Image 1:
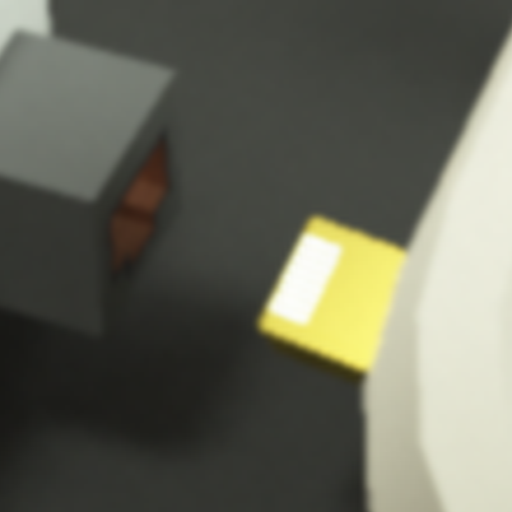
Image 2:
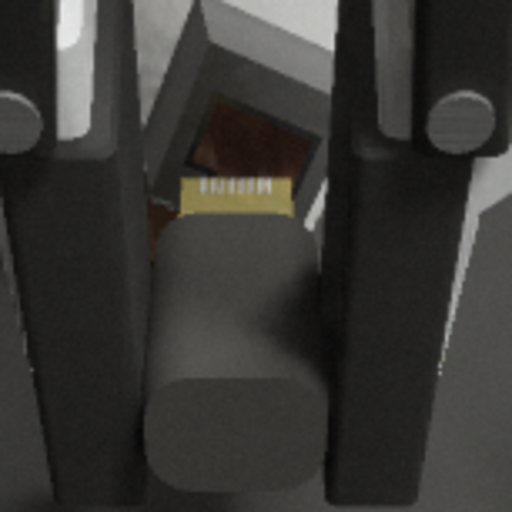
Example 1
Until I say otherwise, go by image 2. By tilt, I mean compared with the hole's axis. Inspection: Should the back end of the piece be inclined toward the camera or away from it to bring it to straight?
The back end should be inclined 4° away from the camera.
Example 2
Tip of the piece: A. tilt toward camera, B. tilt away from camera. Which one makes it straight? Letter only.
A
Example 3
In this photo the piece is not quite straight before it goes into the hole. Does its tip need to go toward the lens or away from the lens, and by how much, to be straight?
Toward the lens, 4°
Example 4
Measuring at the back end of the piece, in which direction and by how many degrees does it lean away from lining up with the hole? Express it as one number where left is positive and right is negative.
+5°
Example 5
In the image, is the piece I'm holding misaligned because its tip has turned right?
Yes
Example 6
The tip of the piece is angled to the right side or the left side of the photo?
It is angled to the right side.
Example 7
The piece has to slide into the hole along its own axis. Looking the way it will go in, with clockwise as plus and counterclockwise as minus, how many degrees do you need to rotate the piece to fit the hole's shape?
+24°
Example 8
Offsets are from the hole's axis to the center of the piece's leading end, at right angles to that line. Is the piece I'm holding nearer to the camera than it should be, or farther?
It's nearer than it should be.
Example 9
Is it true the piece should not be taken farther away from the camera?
No
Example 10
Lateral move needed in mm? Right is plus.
3 mm
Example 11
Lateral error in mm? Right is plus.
-3 mm
